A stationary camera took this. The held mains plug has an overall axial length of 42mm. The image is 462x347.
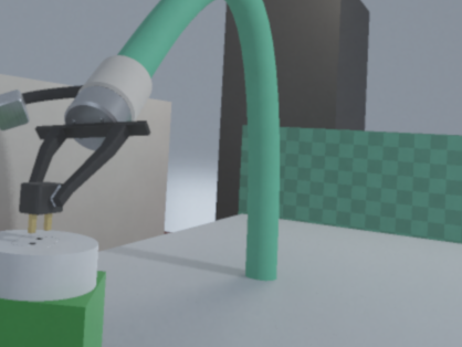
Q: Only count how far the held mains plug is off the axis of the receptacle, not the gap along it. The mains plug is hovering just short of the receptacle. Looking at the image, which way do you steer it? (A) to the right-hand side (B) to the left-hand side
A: B

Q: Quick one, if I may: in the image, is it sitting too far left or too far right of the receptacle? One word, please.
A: right

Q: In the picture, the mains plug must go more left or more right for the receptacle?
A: More left
